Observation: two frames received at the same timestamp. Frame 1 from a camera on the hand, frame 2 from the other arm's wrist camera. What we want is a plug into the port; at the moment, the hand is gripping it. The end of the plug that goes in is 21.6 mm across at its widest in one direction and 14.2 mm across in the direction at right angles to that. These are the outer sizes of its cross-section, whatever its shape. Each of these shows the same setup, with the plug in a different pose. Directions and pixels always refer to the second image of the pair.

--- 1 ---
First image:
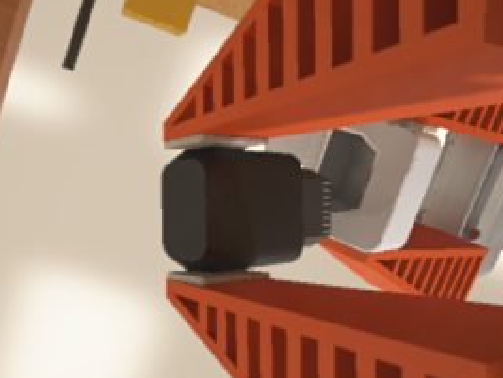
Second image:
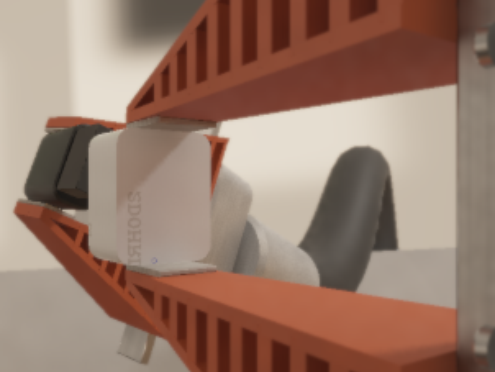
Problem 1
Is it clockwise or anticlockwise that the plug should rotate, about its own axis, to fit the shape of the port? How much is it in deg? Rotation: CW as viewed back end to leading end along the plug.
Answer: Clockwise, 21 deg
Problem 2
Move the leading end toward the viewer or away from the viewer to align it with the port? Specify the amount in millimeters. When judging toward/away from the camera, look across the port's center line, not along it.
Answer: Away, 1 mm
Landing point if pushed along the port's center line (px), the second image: (123,162)
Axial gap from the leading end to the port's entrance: 10 mm

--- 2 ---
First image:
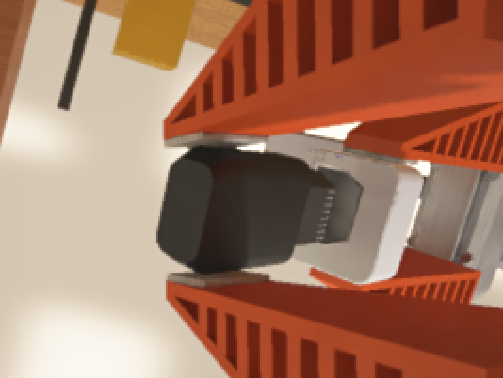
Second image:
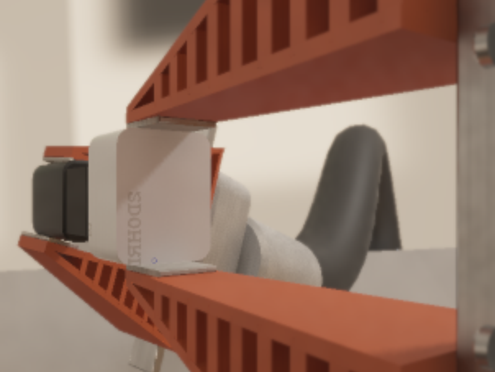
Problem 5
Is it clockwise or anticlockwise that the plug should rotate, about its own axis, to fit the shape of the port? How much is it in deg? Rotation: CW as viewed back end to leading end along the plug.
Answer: 0 deg
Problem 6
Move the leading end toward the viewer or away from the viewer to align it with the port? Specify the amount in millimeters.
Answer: 0 mm
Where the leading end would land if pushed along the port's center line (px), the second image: (127,201)
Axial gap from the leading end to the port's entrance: 13 mm

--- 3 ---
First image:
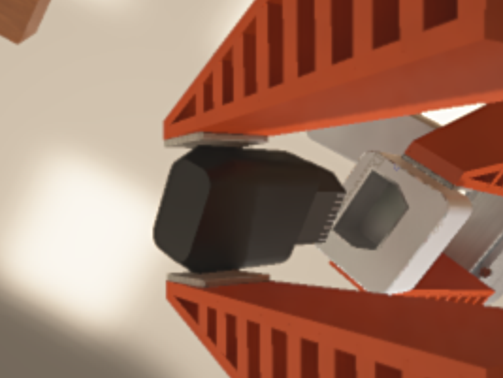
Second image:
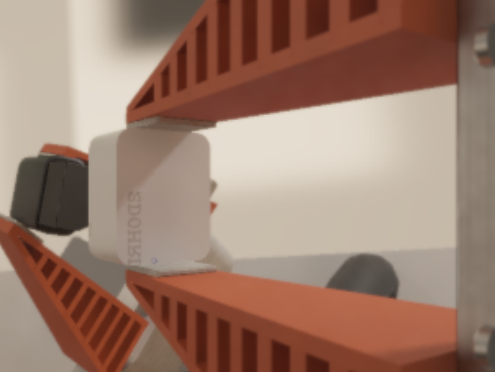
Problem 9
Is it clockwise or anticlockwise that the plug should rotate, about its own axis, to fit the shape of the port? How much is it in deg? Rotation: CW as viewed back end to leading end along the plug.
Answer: Clockwise, 10 deg
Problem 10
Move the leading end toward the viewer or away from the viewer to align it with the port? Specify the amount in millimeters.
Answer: Away, 5 mm
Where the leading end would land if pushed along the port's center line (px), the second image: (113,198)
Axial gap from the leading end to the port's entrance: 22 mm
